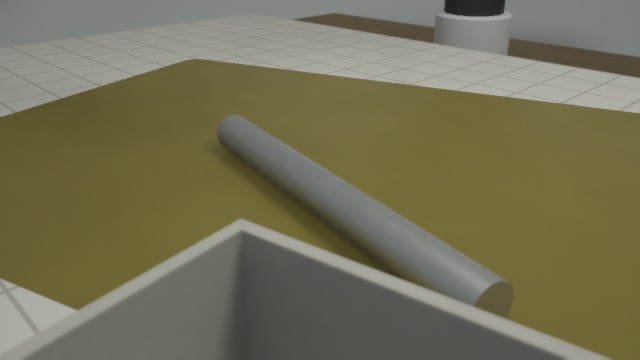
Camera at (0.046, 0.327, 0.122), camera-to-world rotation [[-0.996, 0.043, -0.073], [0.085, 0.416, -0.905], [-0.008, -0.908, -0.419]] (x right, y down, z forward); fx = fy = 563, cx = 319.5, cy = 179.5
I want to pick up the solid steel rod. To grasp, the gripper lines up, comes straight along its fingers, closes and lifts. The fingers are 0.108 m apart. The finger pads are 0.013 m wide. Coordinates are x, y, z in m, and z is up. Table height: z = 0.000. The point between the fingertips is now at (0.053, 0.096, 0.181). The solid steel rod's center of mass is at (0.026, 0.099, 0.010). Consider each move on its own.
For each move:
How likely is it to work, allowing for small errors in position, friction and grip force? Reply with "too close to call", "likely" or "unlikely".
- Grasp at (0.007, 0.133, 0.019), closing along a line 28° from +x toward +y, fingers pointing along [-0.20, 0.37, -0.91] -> unlikely
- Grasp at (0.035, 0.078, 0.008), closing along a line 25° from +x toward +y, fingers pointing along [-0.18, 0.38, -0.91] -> likely
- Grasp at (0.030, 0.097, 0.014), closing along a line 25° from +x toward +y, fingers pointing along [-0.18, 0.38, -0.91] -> too close to call
